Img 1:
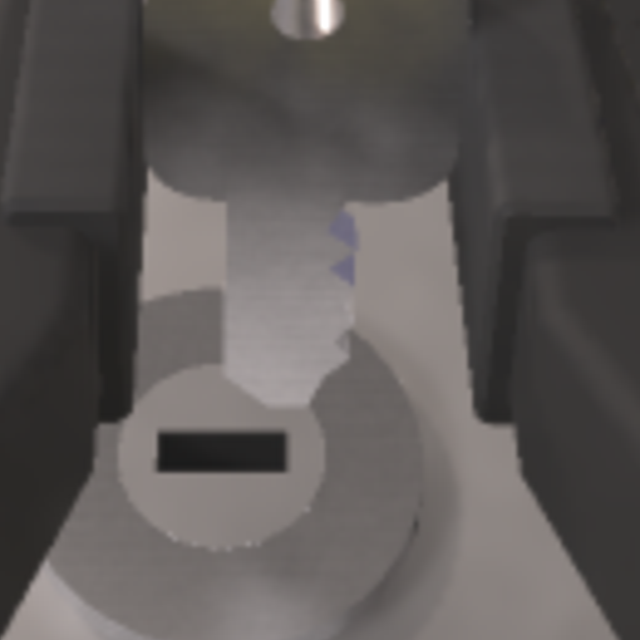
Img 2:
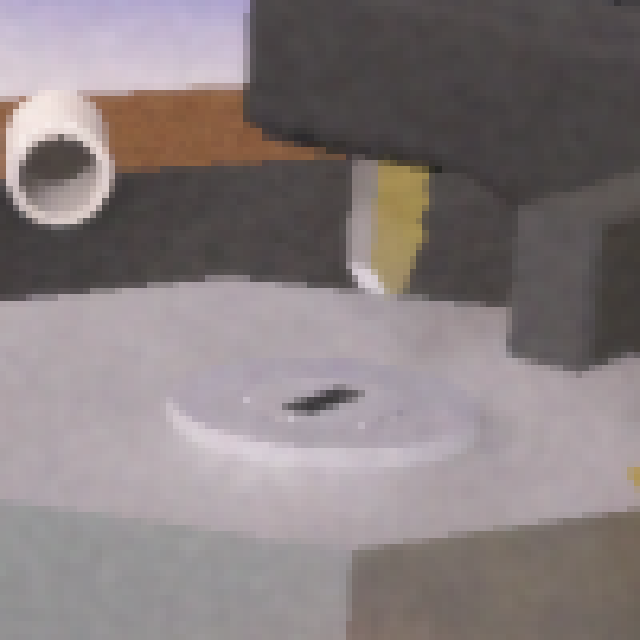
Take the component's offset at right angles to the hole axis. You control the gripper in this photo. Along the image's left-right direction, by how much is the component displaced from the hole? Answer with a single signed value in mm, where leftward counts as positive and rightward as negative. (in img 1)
-4 mm
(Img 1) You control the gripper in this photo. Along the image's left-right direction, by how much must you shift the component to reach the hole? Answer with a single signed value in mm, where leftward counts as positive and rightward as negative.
+4 mm
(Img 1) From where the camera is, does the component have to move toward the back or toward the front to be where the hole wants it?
back
